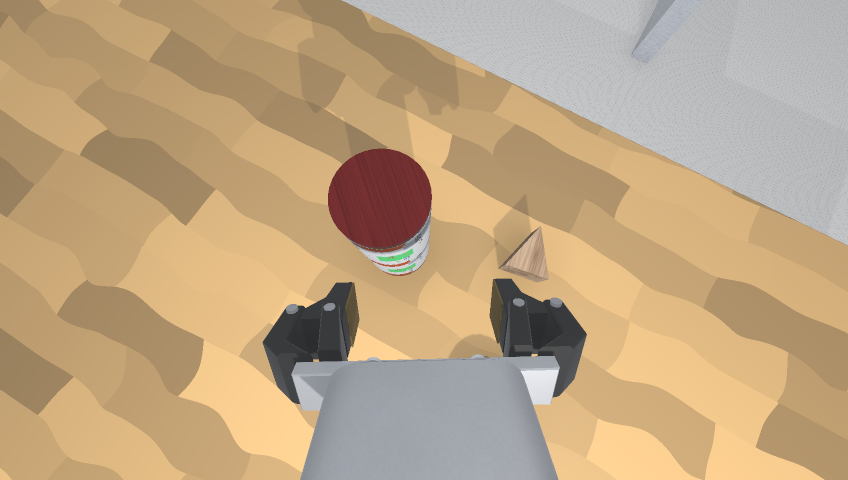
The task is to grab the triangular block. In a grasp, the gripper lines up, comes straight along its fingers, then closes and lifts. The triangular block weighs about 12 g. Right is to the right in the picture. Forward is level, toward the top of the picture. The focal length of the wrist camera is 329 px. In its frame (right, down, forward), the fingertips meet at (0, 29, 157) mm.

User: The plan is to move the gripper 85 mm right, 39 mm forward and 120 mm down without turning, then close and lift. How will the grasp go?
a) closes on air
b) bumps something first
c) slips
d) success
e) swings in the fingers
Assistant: d

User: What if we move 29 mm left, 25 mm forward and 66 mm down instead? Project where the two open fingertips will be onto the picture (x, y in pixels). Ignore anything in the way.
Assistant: (336, 267) and (429, 264)

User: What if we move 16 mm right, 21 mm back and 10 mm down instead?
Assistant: (390, 345) and (520, 342)
